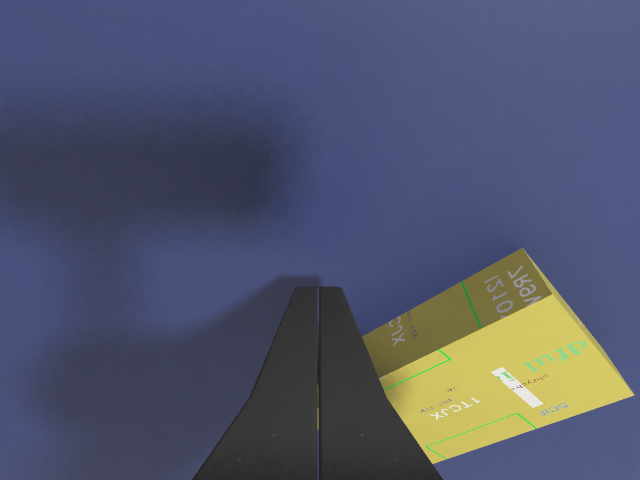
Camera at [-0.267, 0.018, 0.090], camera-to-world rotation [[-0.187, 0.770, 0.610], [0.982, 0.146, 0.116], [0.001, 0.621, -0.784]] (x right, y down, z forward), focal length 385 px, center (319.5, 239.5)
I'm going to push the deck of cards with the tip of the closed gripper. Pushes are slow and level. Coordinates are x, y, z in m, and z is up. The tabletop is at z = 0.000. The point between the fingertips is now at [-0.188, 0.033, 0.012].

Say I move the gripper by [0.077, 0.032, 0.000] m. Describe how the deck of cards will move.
It slides, and turns counterclockwise by about 35° (seen from above).

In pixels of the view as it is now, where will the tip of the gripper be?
[359, 428]

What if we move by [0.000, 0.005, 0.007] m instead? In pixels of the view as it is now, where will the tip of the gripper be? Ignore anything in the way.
[335, 313]
